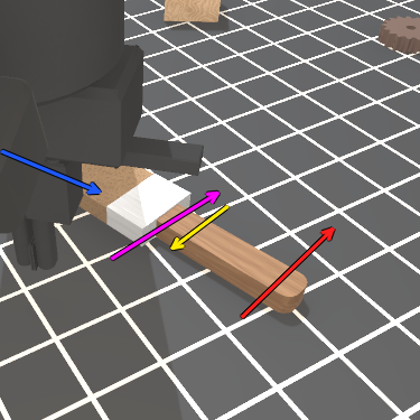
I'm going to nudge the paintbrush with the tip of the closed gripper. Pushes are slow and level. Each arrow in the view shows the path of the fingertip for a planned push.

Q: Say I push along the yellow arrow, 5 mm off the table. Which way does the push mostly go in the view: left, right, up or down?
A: left

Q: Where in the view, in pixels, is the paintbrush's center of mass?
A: [158, 214]

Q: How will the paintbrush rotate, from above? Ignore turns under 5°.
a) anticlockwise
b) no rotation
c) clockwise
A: c
